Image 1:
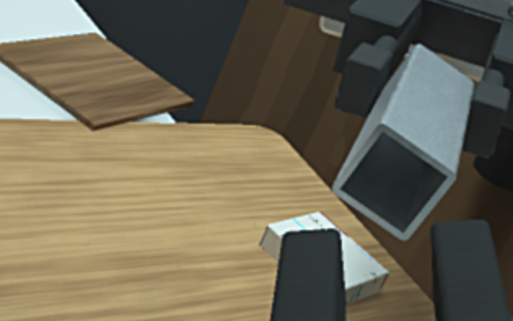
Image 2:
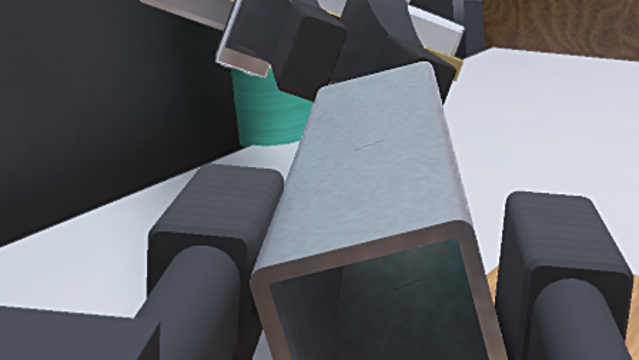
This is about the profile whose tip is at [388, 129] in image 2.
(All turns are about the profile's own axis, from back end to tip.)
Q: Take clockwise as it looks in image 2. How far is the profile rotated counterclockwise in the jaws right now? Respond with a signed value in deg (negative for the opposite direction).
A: 19.1
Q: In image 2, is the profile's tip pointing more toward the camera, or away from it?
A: away
